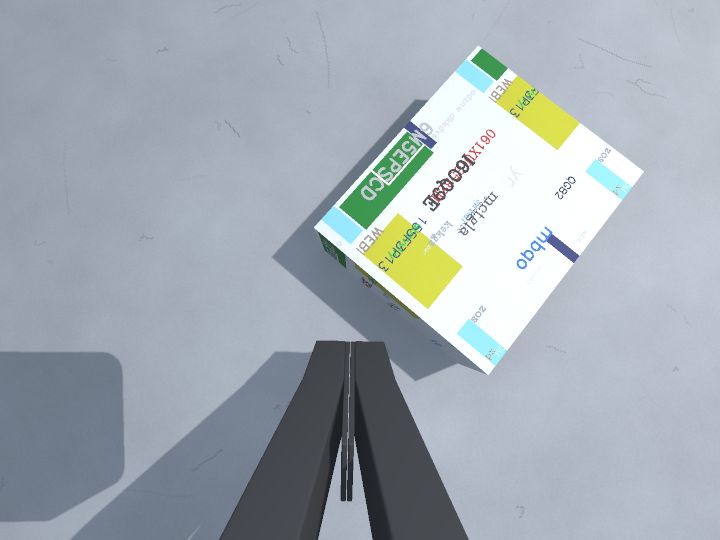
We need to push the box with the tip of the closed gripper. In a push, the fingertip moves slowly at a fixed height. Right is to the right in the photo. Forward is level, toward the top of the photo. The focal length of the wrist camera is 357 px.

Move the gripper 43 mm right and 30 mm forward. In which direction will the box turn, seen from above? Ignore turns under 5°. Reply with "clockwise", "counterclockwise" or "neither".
counterclockwise
